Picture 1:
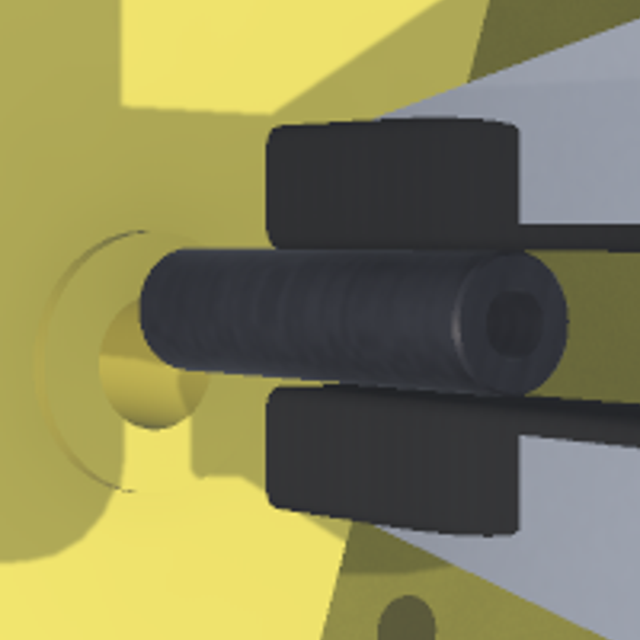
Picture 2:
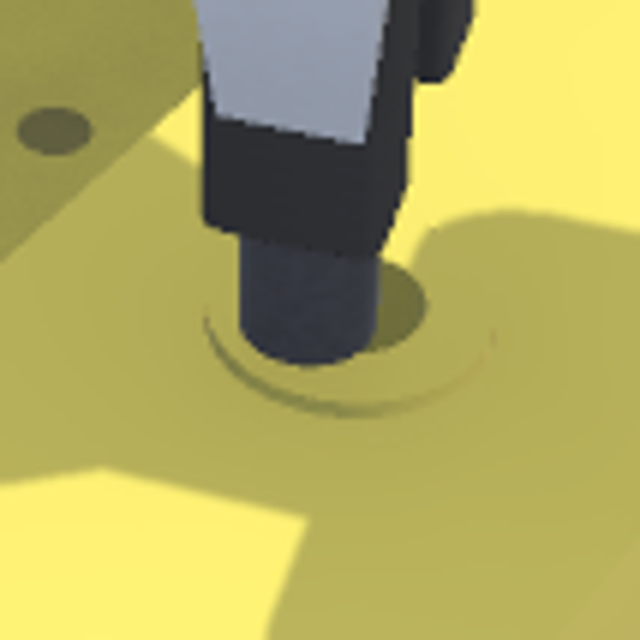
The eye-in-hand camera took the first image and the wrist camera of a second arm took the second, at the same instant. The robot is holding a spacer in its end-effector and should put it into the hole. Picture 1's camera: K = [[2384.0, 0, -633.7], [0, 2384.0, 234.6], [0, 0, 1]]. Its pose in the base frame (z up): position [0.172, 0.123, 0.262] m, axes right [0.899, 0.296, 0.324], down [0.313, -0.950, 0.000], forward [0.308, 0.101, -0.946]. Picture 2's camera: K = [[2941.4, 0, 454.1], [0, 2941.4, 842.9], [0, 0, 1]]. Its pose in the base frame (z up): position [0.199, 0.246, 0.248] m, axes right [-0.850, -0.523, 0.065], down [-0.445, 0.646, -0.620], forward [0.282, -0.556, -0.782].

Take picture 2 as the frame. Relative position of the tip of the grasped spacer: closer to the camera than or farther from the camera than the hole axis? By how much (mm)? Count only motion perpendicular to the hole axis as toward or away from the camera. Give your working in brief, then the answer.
Picture 2: tip at (307, 319), hole at (351, 302)
Picture 1: tip at (190, 309), hole at (156, 362)
Let g be the gap along the axis, d the offset away from picture 2's camera, and s the offset to the right in picture 2
s ≈ -2.3 mm
In picture 2 it looks -1.0 mm out along the axis: 0.75 g + 0.66 d + 0.01 s = -1.0
In picture 1 it looks -3.3 mm across the axis (down is positive): 0.95 d + 0.31 s = -3.3
Solving: g = 1.1 mm, d = -2.7 mm
Answer: Closer, 2.7 mm
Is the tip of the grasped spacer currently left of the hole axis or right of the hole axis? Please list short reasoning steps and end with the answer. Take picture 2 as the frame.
Tip at (307, 319), hole at (351, 302)
Gap along the axis ≈ 1.1 mm
Pushed straight in, it lands at (307, 334)
Its miss has a component of 43.5 px left
Scale that way ≈ 19.12 px/mm
Offset = 43.5 / 19.12 = 2.3 mm
Answer: Left
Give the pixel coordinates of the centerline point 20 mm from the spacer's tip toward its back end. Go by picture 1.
(447, 320)
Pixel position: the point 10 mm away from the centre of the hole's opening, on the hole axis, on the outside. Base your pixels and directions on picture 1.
(272, 371)
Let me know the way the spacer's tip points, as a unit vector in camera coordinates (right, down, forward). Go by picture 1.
[-0.32, 0.00, 0.95]
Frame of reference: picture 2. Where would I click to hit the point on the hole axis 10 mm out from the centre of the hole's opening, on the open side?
(359, 149)
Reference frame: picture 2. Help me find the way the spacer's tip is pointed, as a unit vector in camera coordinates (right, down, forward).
[-0.07, 0.62, 0.78]
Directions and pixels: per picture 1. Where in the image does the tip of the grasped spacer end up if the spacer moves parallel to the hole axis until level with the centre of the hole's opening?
(178, 308)
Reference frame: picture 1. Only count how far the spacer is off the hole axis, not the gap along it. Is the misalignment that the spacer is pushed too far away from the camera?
Yes
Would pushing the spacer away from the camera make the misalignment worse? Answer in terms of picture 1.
Yes
